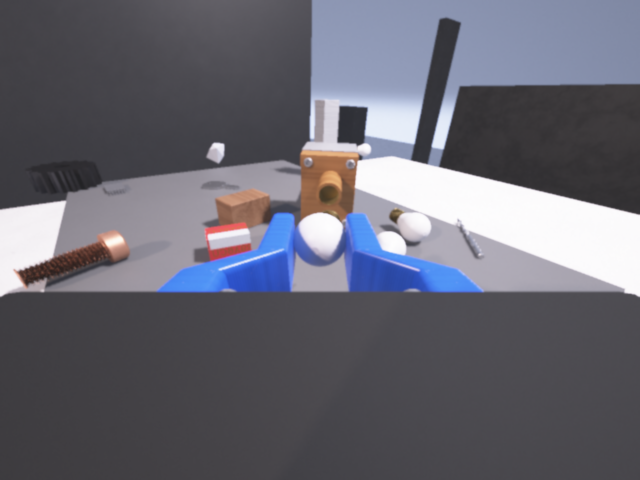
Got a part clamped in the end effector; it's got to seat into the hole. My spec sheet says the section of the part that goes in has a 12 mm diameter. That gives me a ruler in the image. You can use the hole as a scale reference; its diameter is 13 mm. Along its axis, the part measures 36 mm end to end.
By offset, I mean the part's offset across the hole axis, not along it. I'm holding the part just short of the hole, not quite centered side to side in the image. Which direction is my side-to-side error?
Rightward.
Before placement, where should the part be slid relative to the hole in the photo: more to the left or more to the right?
It should be slid more to the left.
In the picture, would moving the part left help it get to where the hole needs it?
Yes
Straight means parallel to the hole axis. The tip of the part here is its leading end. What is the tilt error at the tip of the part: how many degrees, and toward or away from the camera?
6° away from the camera
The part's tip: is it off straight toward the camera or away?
Away, by 6°.
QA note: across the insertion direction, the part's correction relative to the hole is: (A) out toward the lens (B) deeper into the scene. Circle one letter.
B
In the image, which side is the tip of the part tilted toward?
Right
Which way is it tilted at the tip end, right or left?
right
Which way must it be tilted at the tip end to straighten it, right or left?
left
